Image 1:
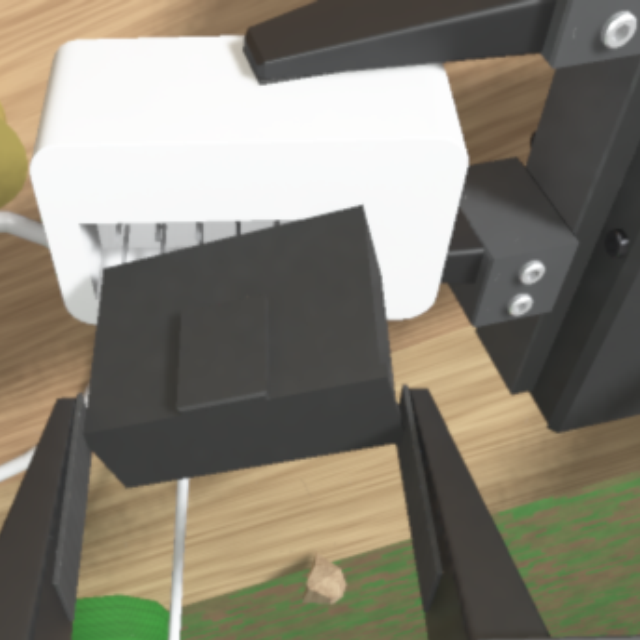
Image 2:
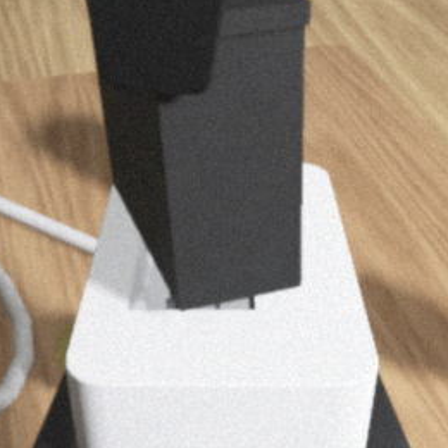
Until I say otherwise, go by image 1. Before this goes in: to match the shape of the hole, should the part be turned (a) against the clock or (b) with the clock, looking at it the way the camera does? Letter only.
b
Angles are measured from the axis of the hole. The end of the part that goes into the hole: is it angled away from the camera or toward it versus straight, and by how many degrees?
Toward the camera, 3°
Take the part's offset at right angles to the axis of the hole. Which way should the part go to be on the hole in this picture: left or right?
left
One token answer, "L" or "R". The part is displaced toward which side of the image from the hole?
R
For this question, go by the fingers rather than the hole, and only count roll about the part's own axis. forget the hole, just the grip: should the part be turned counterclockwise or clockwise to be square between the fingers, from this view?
clockwise
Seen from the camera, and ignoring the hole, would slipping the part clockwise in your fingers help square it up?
Yes
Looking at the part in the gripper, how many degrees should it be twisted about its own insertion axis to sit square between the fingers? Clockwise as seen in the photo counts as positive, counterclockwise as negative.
17°
